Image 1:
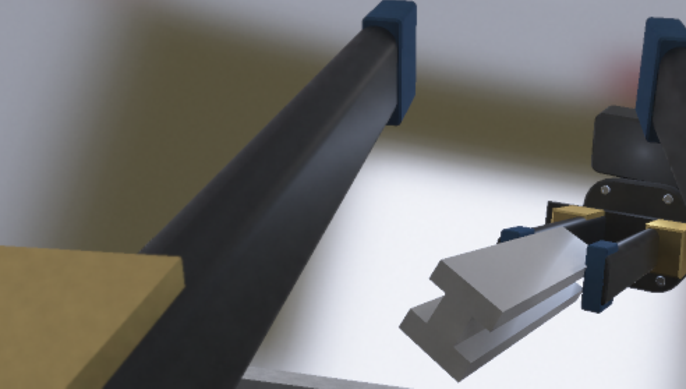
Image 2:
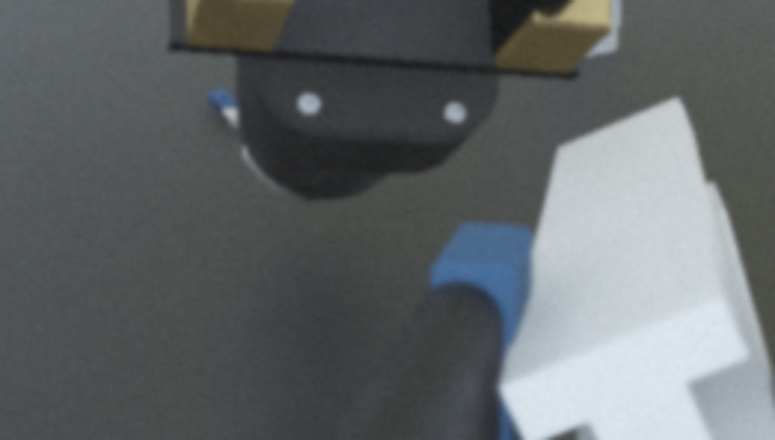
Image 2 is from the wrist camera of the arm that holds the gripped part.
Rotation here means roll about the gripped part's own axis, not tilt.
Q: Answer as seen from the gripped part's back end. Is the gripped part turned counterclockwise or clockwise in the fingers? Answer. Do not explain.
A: Counterclockwise
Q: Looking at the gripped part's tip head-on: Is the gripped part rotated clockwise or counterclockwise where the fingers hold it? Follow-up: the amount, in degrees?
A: Clockwise, 26°
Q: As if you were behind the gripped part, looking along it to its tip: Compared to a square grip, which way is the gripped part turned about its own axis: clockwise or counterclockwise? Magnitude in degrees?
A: Counterclockwise, 26°
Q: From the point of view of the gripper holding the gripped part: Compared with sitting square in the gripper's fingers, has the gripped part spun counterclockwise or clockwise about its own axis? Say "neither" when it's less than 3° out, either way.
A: Counterclockwise
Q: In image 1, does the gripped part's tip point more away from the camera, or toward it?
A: Toward
